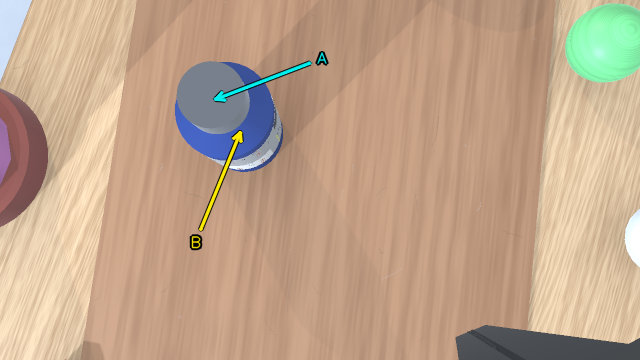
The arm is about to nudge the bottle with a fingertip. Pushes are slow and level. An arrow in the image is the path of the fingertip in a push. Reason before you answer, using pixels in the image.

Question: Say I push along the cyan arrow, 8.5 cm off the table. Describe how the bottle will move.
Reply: Center of mass: [233, 120]
Path: [309, 63] to [215, 99]
The push is 8.5 cm up, and the edge of the base is 2.3 cm past the center of mass.
Tipping takes table friction over about 0.3, and most tables have more.
Answer: It starts to tip over.
